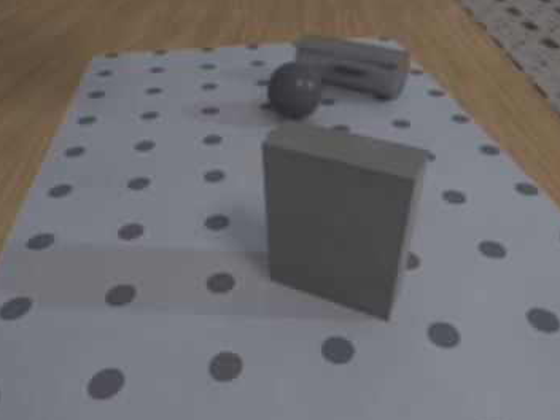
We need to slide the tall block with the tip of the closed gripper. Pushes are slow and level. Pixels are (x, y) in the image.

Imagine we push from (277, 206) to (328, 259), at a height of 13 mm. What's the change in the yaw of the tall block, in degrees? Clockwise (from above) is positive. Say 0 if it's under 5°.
-16
